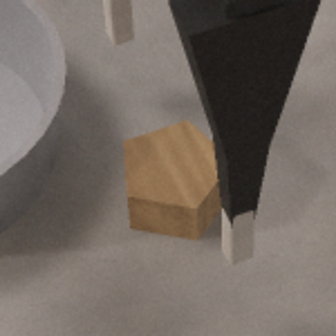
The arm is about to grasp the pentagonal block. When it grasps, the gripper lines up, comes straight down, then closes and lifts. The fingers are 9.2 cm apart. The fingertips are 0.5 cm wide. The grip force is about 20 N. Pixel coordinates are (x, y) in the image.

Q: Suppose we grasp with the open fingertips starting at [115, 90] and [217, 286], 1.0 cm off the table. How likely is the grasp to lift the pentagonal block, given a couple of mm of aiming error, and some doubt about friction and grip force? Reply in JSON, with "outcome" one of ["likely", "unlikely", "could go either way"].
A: {"outcome": "likely"}
